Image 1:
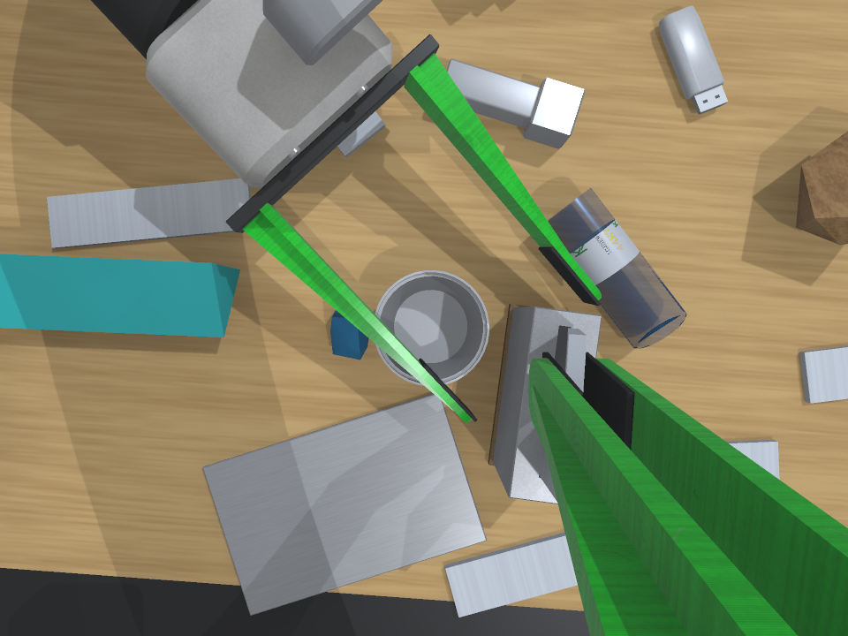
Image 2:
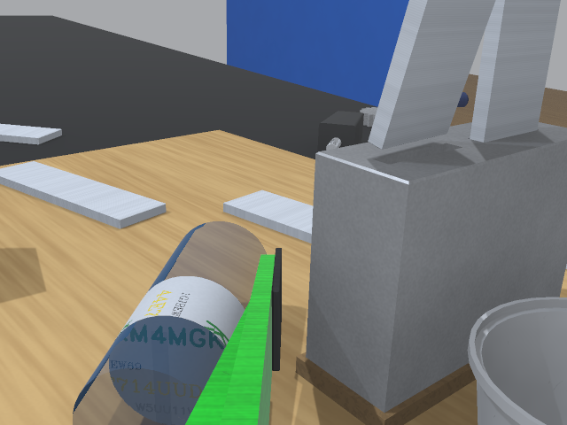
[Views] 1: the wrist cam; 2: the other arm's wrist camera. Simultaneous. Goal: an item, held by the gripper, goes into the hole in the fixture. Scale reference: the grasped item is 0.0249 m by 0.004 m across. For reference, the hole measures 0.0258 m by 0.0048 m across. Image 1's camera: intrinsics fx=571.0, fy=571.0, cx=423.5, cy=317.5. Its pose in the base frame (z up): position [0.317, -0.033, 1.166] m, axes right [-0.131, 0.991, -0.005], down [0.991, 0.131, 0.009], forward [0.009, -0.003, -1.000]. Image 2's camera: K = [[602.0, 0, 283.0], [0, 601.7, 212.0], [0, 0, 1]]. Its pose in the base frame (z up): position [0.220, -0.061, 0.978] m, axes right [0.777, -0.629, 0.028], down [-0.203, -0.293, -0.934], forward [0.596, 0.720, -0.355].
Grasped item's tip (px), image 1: x=571, y=360
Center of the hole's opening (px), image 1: x=560, y=358
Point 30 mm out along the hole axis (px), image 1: x=581, y=366
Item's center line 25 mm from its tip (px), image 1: x=571, y=365
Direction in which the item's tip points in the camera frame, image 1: [0.24, 0.00, 0.97]
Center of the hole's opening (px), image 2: x=419, y=153
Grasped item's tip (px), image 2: x=409, y=137
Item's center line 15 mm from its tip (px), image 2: x=430, y=74
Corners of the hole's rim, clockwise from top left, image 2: x=372, y=159, x=446, y=143, x=463, y=147, x=389, y=164
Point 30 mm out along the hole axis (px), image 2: x=435, y=12
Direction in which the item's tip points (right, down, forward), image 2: [-0.19, 0.84, 0.51]
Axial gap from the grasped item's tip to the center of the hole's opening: 2.8 mm
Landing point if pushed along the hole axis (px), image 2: x=408, y=149
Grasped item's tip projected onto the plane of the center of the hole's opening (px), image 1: x=569, y=360

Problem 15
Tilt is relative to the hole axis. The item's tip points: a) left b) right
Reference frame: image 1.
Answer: b

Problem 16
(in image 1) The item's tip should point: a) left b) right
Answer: a

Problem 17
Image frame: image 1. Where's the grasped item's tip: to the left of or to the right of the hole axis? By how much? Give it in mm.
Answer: 3.4 mm right

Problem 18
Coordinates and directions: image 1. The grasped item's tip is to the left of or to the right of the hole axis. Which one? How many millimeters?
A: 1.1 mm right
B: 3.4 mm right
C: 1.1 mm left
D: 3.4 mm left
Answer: B

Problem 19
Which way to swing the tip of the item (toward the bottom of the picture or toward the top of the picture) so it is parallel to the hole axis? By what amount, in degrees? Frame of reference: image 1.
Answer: 1 deg up

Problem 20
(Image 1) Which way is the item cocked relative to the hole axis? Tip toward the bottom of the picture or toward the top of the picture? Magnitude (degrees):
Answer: 1 deg down

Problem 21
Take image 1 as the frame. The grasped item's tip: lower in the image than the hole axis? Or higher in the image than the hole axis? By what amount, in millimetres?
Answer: 0.5 mm lower

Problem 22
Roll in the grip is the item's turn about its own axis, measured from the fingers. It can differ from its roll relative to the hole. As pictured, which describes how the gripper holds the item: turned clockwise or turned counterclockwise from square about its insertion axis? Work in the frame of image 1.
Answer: It's held turned clockwise from square.

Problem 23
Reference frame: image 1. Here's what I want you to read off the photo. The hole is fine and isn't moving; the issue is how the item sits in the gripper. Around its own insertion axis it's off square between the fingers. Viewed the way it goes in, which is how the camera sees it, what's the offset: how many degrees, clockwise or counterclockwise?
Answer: 4 degrees clockwise

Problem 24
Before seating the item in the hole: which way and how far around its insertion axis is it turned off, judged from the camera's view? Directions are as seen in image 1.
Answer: counterclockwise 4°

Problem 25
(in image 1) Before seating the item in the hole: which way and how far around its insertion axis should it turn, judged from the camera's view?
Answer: clockwise 4°
